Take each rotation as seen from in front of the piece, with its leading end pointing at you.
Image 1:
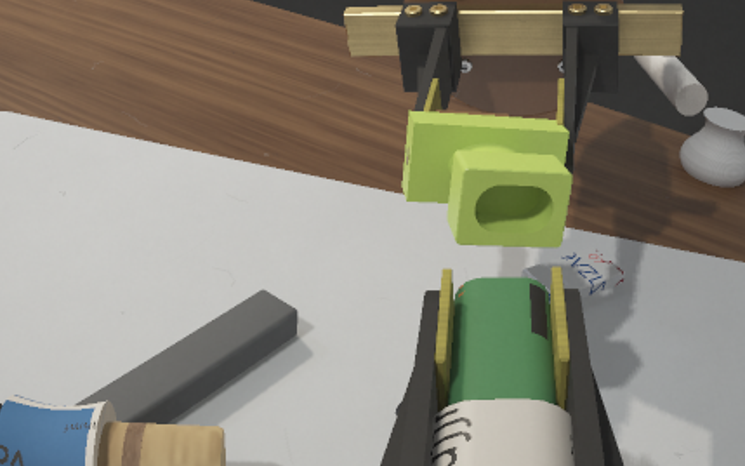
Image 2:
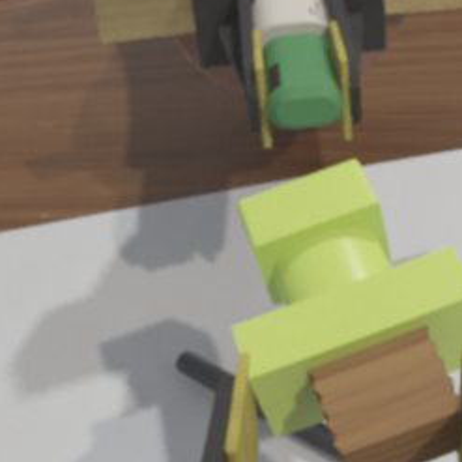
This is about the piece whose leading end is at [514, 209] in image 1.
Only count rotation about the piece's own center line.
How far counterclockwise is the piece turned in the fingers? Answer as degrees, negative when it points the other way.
-8
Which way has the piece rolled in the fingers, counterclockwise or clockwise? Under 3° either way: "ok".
Clockwise
